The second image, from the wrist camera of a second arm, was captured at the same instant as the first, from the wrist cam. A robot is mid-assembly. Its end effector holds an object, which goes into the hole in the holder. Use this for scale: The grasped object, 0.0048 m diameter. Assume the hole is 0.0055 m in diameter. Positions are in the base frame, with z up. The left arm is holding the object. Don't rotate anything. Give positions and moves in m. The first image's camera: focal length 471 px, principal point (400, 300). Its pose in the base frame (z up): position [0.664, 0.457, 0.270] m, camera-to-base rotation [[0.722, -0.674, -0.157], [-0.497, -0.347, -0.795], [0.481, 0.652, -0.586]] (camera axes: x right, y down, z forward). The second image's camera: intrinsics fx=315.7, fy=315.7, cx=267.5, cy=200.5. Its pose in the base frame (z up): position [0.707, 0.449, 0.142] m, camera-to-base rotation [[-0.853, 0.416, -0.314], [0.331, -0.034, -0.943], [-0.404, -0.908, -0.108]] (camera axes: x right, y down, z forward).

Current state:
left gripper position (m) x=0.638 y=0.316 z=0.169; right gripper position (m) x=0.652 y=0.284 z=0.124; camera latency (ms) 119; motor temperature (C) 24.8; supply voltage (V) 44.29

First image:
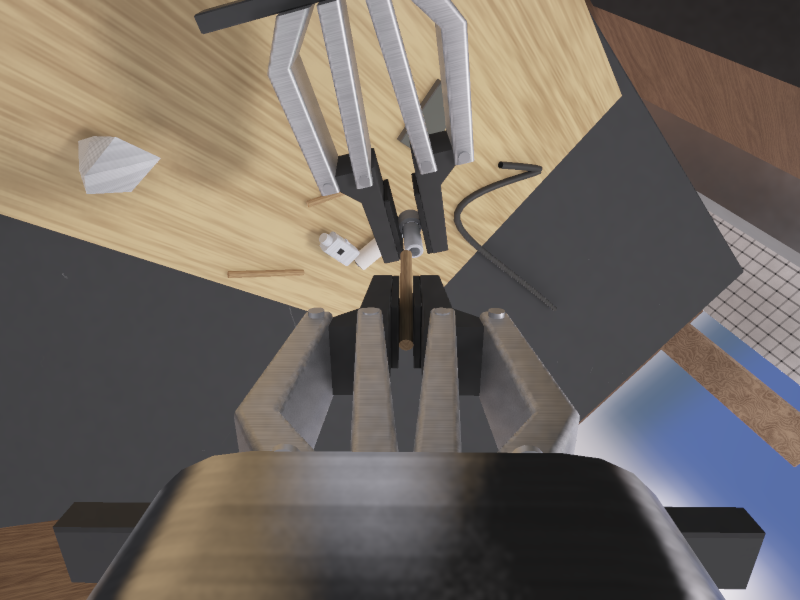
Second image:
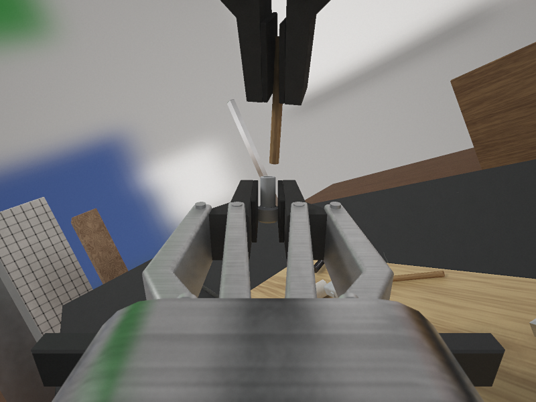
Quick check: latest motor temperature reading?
24.8 C

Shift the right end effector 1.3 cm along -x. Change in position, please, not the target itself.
x=-0.013 y=0.000 z=0.000
